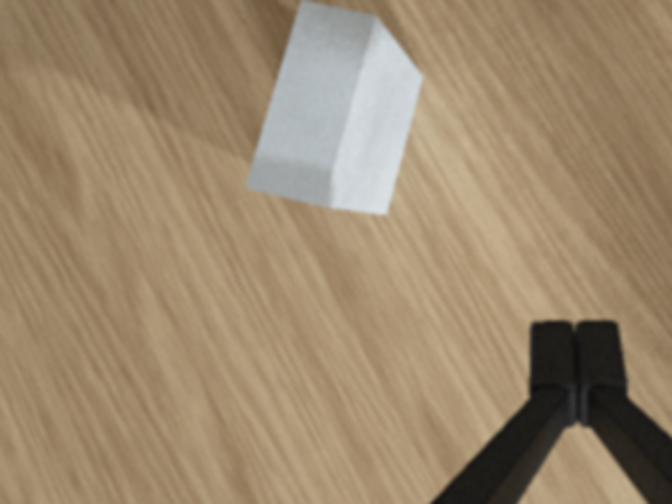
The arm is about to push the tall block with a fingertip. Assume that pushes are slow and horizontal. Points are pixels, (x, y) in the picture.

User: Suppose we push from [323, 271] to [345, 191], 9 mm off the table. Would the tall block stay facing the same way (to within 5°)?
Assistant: Yes.
